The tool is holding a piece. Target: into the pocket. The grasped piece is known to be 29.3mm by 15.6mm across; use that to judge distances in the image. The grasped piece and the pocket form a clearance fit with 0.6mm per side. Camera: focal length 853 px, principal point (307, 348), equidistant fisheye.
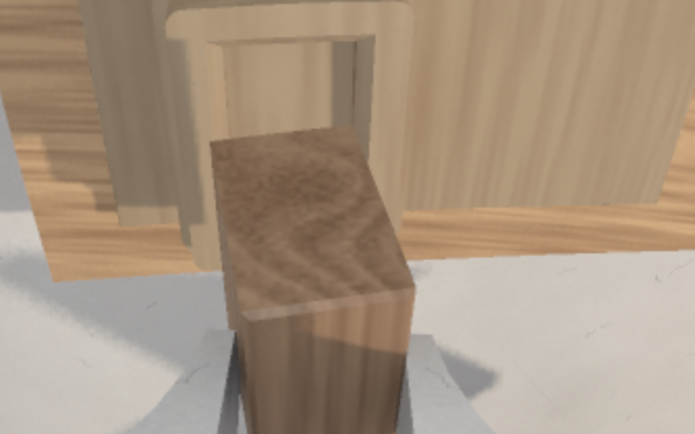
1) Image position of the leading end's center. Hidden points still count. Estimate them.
(283, 229)
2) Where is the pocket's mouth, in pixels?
(292, 149)
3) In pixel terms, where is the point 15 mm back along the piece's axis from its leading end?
(306, 320)
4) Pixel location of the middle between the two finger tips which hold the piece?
(318, 355)
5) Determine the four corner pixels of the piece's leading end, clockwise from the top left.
(215, 142), (344, 127), (338, 301), (232, 316)
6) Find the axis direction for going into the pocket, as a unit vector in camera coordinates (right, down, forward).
[-0.08, -0.76, 0.64]
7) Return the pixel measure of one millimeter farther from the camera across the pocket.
6.0
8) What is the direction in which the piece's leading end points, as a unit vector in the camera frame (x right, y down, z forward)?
[-0.19, -0.75, 0.64]
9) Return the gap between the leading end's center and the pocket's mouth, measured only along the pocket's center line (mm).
16.2
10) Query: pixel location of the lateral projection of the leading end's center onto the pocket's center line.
(300, 229)
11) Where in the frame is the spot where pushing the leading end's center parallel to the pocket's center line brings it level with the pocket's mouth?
(276, 149)
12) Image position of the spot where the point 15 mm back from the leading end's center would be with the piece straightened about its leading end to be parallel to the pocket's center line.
(291, 322)
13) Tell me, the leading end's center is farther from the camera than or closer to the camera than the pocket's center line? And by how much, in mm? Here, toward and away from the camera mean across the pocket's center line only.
0.2 mm closer
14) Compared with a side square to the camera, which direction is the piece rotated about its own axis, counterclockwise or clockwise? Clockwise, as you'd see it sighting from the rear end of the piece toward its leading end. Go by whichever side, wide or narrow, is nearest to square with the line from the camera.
Clockwise
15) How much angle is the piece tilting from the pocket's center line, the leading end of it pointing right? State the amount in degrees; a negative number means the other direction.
-6
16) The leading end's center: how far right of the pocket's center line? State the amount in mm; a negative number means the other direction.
-2.1
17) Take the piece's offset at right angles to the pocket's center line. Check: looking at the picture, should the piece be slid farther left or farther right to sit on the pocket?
Farther right
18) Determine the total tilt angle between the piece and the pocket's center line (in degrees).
6
